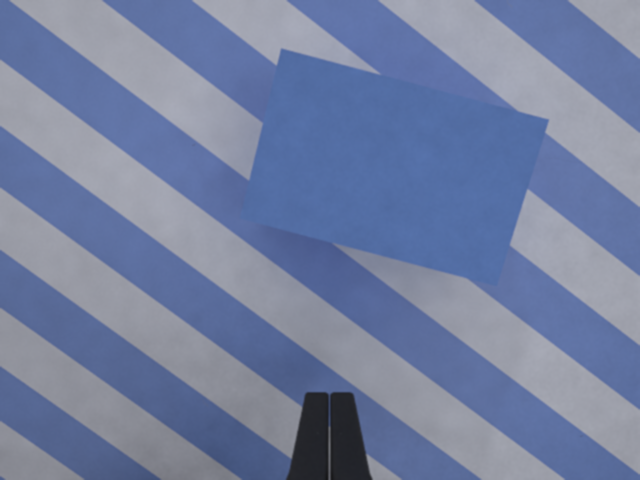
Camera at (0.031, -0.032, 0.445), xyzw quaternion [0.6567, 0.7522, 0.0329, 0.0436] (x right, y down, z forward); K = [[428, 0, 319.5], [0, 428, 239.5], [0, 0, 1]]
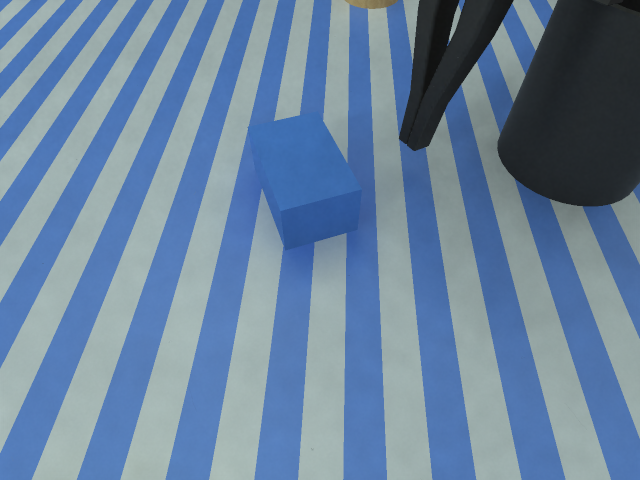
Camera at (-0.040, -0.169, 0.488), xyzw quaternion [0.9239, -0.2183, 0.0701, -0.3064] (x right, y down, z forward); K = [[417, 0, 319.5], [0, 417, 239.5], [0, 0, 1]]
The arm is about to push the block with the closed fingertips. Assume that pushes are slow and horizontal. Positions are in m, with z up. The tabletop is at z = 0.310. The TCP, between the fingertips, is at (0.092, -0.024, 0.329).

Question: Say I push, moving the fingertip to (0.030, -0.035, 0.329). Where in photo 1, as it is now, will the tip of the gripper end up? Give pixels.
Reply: (319, 186)

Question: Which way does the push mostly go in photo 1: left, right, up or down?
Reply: up

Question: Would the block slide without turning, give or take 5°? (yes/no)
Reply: no

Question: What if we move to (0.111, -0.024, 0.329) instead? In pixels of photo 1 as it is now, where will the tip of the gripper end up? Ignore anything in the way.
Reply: (320, 473)

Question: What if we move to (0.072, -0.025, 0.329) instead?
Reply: (334, 342)

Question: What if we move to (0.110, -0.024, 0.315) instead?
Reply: (321, 441)

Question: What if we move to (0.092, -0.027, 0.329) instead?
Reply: (317, 410)
